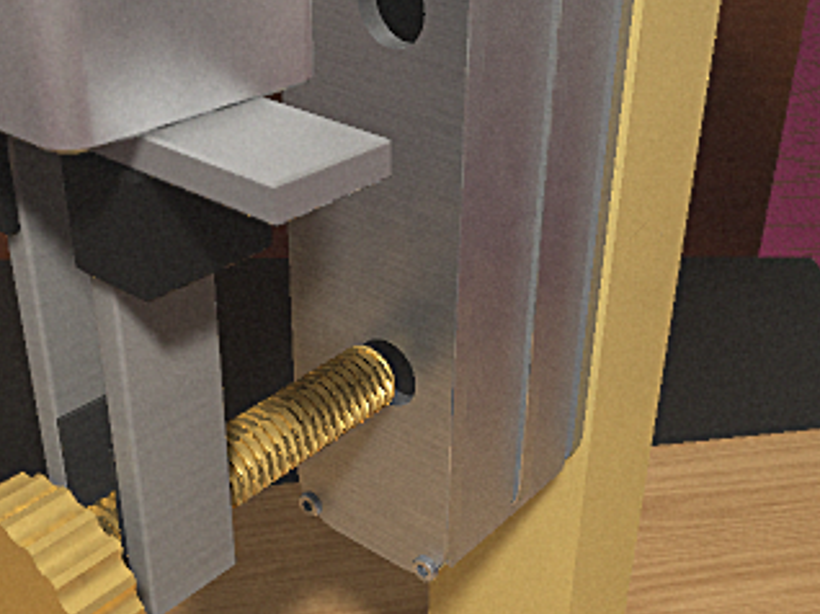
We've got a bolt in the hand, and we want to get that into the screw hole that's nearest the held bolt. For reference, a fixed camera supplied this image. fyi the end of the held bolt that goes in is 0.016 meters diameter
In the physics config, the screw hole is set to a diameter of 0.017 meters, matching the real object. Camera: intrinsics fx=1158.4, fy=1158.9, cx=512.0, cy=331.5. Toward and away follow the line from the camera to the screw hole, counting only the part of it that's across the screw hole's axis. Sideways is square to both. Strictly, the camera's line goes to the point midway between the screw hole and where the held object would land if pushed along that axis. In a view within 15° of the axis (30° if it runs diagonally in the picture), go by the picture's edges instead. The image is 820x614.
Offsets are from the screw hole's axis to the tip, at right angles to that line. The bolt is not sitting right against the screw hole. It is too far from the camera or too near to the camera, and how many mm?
Too far from the camera, by 1.6 mm.
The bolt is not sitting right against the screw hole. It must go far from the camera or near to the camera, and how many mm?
Near to the camera, by 1.6 mm.
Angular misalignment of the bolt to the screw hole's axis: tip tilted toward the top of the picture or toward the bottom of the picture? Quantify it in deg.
1° up
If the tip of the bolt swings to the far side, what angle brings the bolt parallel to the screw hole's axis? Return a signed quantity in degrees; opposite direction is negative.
-1
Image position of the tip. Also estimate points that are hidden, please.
[370, 375]
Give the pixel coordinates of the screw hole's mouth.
[387, 372]
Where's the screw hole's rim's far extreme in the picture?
[367, 385]
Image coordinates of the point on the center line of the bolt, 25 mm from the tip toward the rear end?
[293, 424]
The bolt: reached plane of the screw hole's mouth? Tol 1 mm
No
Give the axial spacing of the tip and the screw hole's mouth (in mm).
3.2
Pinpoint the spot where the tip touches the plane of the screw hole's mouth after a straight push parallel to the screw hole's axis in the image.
[379, 369]
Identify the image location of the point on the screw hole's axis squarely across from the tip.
[377, 378]
